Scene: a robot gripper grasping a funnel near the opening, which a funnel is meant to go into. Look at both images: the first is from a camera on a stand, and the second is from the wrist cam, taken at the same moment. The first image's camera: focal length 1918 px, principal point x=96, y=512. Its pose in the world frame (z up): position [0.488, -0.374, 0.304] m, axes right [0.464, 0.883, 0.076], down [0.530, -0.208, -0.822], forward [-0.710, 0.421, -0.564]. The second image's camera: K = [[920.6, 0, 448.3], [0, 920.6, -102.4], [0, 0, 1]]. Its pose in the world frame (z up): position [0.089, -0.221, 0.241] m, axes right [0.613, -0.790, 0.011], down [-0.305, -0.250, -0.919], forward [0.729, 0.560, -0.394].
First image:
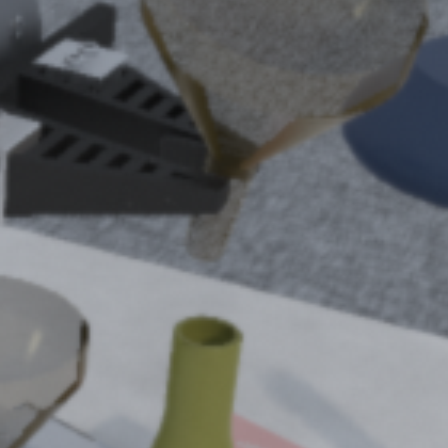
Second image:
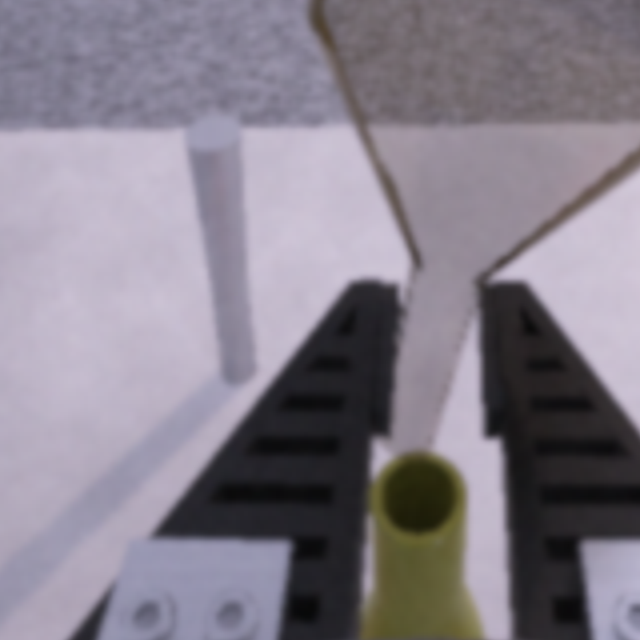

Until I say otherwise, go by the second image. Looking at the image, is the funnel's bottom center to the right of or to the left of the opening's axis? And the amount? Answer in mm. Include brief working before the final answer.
Bottom at x=405, y=436, opening at x=419, y=495
Gap along the axis ≈ 19.5 mm
Pushed straight in, it lands at x=406, y=521
Its miss has a component of 13.2 px to the left
Scale that way ≈ 6.2 px/mm
Offset = 13.2 / 6.2 = 2.1 mm
=> left, 2.1 mm
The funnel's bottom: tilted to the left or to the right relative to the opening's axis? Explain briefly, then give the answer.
Bottom at x=405, y=436
50 mm back along its center line: x=483, y=133
If it were straight, that would be at x=402, y=171
The difference has a component of 84.4 px to the right
At about 7.34 px/mm, that's 84.4 / 7.34 = 11.5 mm
Its top leans asin(11.5 / 50) = 13° that way, so its bottom points to the left
=> left
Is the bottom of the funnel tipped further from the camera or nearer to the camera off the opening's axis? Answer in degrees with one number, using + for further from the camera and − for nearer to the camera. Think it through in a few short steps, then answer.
If it were straight, the funnel would be seen about 37° from end-on
It's seen about 51° from end-on
Its top leans 51 - 37 = 14° further from the camera, so its bottom points nearer to the camera
=> -14
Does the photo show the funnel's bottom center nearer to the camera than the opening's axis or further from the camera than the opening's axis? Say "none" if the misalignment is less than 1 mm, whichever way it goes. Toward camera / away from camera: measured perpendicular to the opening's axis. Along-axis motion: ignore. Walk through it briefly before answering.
The second image: bottom at x=405, y=436, opening at x=419, y=495
The first image: bottom at x=203, y=247, opening at x=208, y=332
Let g be the gap along the axis, d the offset away from the second image's camera, and s the offset to the right in the second image
s ≈ -2.1 mm
In the second image it looks 7.5 mm out along the axis: 0.56 g + 0.83 d + 0.01 s = 7.5
In the first image it looks 18.7 mm out along the axis: 0.88 g - 0.13 d - 0.46 s = 18.7
Solving: g = 19.5 mm, d = -4.1 mm
=> nearer
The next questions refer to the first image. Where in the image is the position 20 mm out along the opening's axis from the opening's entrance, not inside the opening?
x=217, y=253
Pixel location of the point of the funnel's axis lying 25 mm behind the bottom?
x=230, y=165
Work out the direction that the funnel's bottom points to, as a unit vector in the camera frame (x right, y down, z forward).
[-0.19, 0.61, 0.77]
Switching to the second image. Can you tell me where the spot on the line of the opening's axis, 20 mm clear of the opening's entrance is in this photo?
x=418, y=409
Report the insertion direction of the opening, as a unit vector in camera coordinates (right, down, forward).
[-0.01, 0.92, 0.39]
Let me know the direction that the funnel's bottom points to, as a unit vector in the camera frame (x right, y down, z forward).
[-0.23, 0.96, 0.16]
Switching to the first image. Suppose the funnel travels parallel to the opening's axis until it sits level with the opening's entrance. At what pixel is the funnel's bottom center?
x=194, y=323
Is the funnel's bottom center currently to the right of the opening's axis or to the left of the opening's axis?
left
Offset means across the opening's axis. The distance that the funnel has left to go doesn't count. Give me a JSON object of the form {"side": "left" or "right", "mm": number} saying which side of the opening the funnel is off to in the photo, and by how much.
{"side": "left", "mm": 3.3}
